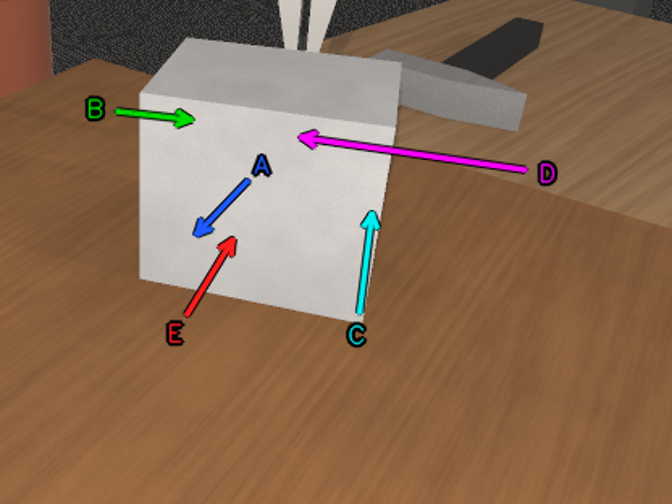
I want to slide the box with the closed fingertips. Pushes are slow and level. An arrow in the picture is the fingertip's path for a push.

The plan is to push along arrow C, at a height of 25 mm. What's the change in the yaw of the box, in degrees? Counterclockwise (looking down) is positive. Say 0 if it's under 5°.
37
